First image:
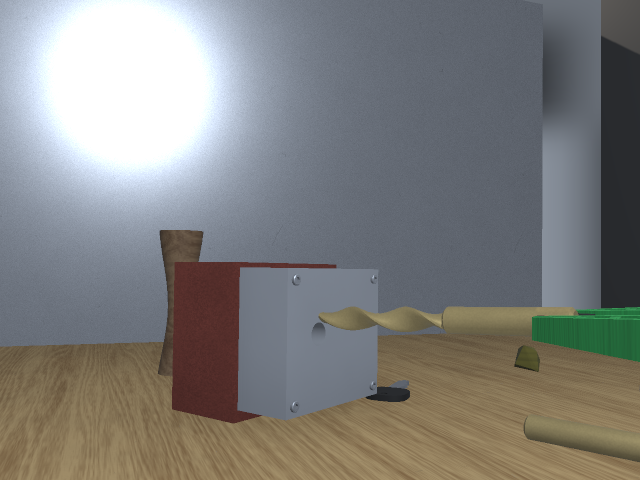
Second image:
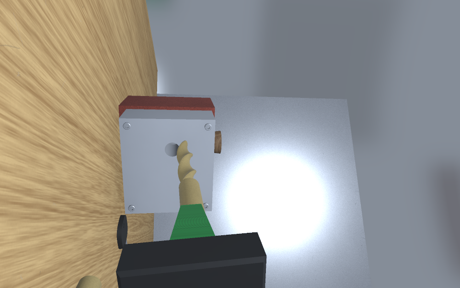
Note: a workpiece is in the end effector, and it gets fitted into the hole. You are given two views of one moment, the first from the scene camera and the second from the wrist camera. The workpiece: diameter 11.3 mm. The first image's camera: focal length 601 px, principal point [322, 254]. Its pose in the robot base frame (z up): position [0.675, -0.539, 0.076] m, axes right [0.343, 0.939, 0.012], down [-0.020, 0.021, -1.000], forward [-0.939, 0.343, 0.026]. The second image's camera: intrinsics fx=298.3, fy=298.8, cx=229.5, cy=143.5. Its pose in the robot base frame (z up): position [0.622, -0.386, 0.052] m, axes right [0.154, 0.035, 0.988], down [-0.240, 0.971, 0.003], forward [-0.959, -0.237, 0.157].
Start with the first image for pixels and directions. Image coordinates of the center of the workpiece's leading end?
[325, 317]
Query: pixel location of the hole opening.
[318, 333]
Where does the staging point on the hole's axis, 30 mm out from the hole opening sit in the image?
[369, 338]
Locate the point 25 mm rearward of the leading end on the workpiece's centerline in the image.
[369, 318]
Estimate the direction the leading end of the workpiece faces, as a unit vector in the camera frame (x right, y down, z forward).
[-0.80, 0.05, 0.60]
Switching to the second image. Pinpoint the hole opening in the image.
[172, 149]
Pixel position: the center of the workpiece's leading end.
[183, 147]
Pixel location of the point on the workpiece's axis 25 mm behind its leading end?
[185, 159]
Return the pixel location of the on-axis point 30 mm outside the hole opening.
[170, 164]
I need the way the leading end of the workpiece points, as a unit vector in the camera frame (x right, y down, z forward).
[-0.19, -0.33, 0.93]
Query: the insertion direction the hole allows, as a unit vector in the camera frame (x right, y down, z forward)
[-0.15, -0.33, 0.93]
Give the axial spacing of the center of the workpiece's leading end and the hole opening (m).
0.0074
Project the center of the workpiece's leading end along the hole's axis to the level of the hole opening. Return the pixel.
[183, 144]
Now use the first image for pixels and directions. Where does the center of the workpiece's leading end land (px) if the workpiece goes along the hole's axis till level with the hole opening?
[313, 316]
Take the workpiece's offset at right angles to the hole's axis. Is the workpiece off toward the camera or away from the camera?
toward the camera
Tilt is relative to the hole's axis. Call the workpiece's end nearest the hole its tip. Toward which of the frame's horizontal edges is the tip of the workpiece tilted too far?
Toward the bottom edge
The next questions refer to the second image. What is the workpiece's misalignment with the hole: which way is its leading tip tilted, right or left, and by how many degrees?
Left, 2 degrees
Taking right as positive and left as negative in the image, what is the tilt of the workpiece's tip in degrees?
-2°
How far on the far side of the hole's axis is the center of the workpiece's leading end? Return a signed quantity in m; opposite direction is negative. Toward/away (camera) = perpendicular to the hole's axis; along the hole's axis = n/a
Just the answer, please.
-0.0049
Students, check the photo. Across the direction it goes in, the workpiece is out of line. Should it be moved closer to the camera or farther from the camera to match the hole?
Farther
